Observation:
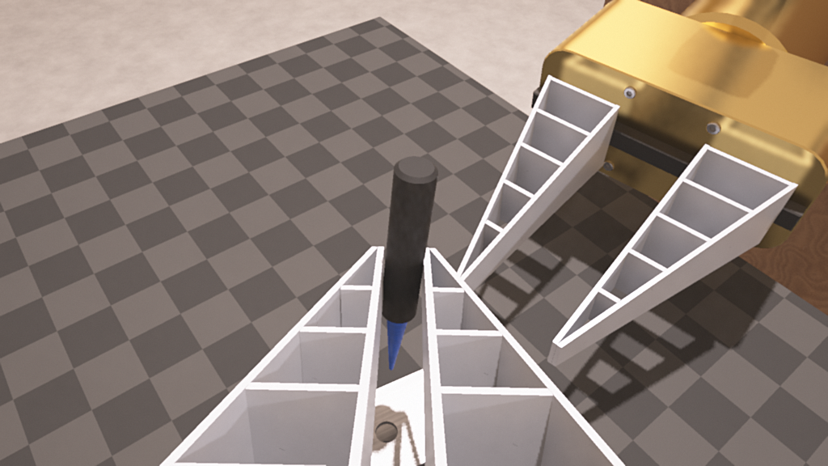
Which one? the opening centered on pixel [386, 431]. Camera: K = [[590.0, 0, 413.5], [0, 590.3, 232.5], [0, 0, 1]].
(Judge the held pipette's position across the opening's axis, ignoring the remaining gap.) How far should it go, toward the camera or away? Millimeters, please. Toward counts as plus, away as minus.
+11.9 mm

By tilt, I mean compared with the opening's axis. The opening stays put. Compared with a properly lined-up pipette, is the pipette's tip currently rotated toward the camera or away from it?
The tip is rotated 5° toward the camera.

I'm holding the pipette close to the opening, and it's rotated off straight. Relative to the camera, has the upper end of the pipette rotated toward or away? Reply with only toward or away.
away

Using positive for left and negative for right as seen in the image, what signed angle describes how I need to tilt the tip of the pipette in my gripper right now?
-4°

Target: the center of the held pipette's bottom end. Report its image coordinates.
(391, 368)

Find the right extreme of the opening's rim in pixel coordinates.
(397, 431)

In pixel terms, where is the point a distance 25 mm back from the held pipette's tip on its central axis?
(397, 315)

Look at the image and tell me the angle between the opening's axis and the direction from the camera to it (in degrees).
25

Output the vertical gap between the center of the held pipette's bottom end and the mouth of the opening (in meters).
0.0189

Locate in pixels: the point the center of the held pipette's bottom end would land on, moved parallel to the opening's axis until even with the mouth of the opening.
(391, 397)

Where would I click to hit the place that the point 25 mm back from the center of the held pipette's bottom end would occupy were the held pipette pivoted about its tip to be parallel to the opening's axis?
(391, 321)
